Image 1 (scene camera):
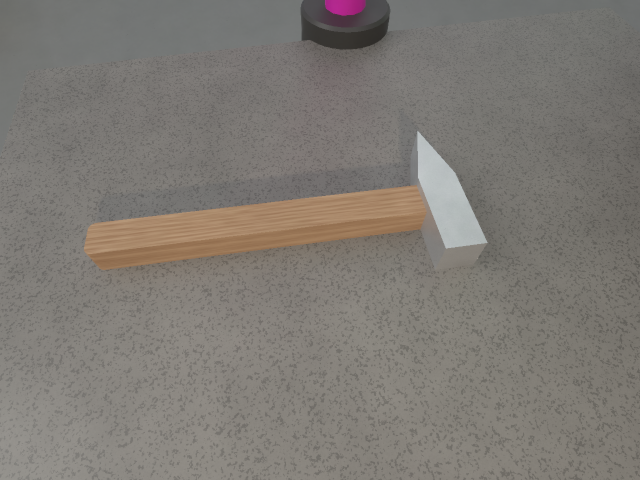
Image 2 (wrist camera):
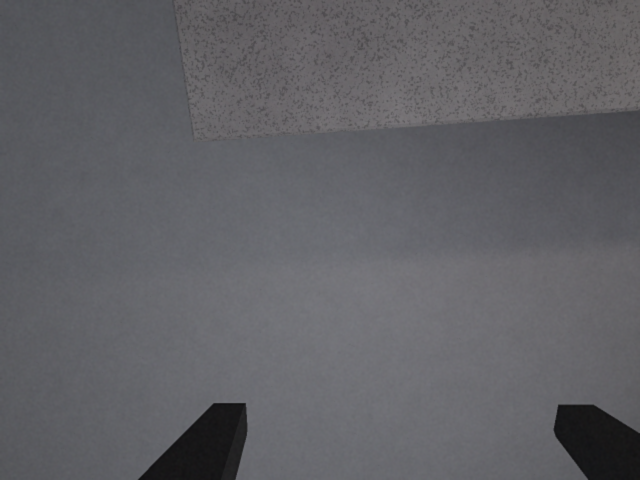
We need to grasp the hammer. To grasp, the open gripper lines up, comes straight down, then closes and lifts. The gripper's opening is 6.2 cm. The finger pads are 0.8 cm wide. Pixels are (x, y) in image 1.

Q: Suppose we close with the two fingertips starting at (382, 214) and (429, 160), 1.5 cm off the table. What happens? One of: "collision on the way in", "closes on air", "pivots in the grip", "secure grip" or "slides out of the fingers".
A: collision on the way in
